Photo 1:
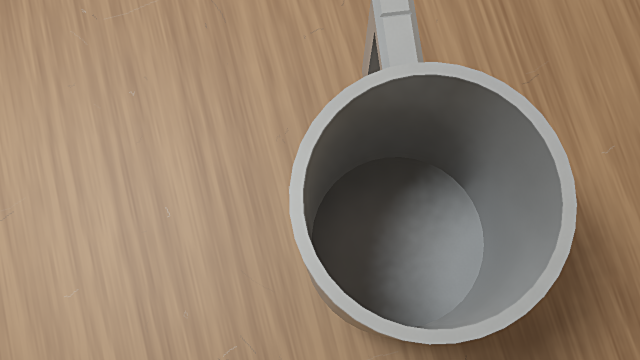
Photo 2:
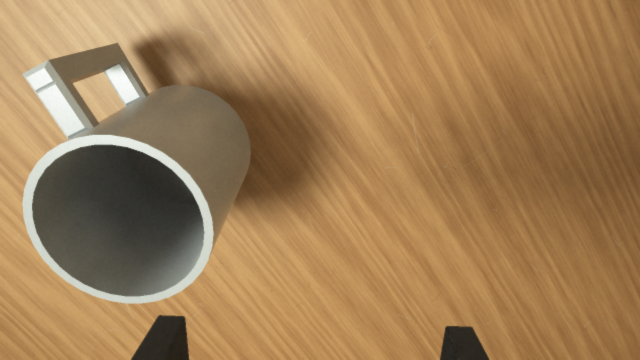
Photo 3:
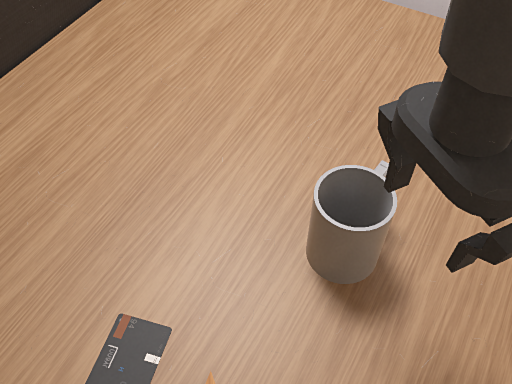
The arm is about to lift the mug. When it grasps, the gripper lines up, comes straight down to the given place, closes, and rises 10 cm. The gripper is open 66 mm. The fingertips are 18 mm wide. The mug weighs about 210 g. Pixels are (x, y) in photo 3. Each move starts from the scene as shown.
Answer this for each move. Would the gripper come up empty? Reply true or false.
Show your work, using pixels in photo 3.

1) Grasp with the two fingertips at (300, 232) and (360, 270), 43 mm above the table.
Way in: clear.
The fingers overlap it by 51 mm from their tips.
They meet a corner or a slope.
That's too steep for friction to hold.
Answer: true

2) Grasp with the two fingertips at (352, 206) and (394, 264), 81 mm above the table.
Way in: clear.
The fingers overlap it by 13 mm from their tips.
Width at the pads: 4 mm
Once gripped, the pads press on it about 5° from head-on.
Weight: about 210 g
Center of mass: (350, 225), 38 mm horizontally from the middle of where it's gripped
The pads can hold that.
Answer: false
